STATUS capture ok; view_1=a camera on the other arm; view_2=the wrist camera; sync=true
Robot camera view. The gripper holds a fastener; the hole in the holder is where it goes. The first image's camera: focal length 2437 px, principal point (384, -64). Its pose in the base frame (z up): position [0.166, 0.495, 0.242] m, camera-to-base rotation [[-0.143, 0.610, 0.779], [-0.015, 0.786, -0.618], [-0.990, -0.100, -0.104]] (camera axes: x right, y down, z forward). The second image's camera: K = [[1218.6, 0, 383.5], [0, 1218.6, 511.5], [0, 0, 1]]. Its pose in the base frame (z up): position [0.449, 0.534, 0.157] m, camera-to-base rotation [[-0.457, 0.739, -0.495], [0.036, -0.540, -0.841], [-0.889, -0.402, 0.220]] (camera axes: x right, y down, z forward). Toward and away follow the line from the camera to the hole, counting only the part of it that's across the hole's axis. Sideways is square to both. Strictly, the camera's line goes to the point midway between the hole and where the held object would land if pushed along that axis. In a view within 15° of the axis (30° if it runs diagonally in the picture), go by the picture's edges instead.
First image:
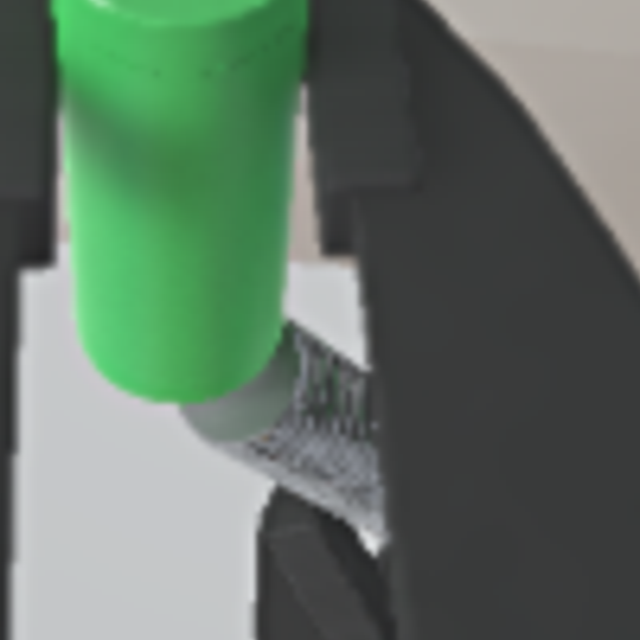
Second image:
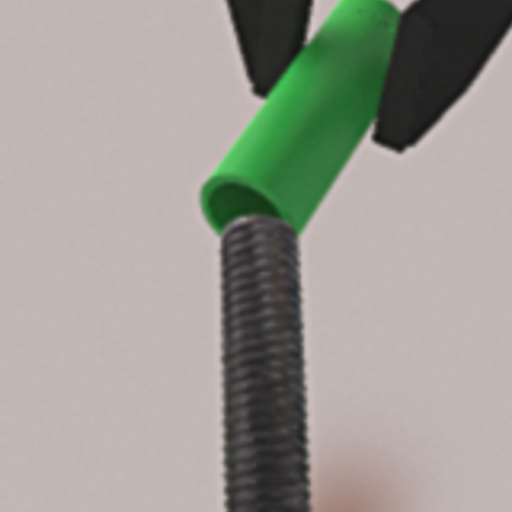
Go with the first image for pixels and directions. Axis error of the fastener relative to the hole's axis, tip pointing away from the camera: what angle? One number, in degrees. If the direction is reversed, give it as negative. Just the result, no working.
-11
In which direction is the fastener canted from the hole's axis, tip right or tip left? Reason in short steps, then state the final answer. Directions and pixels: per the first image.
Tip at (238, 374)
20 mm back along its center line: (340, 437)
If it were straight, that would be at (233, 485)
The difference has a component of 106.1 px right
At about 11.7 px/mm, that's 106.1 / 11.7 = 9.1 mm
Its rear end leans asin(9.1 / 20) = 27° that way, so its tip points left
Answer: left
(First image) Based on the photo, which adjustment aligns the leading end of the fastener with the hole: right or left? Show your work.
Tip at (238, 374), hole at (180, 310)
Gap along the axis ≈ 5.2 mm
Pushed straight in, it lands at (239, 342)
Its miss has a component of 60.1 px right
Scale that way ≈ 12.94 px/mm
Offset = 60.1 / 12.94 = 4.6 mm
Answer: left
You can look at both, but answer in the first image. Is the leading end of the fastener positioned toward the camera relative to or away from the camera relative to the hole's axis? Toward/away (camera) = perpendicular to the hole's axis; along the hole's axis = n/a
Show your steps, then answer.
The first image: tip at (238, 374), hole at (180, 310)
The second image: tip at (259, 237), hole at (247, 218)
Let g be the gap along the axis, d the offset away from the first image's camera, and s the offset to the right in the first image
s ≈ 4.6 mm
In the first image it looks 5.0 mm out along the axis: 0.49 g - 0.87 d + 0.02 s = 5.0
In the second image it looks 1.2 mm out along the axis: 0.78 g + 0.57 d - 0.27 s = 1.2
Solving: g = 5.1 mm, d = -2.7 mm
Answer: toward
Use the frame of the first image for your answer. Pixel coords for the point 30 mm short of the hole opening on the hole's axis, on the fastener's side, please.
(179, 480)
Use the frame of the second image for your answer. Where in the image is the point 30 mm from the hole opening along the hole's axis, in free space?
(151, 356)
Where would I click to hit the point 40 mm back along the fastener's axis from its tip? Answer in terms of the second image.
(267, 485)
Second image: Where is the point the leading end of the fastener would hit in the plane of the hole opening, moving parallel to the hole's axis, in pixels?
(274, 215)
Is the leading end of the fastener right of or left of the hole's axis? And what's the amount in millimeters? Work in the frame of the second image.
right, 3.1 mm
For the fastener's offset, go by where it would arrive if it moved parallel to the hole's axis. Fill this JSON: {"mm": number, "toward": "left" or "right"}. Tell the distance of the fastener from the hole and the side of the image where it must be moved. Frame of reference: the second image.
{"mm": 3.1, "toward": "left"}
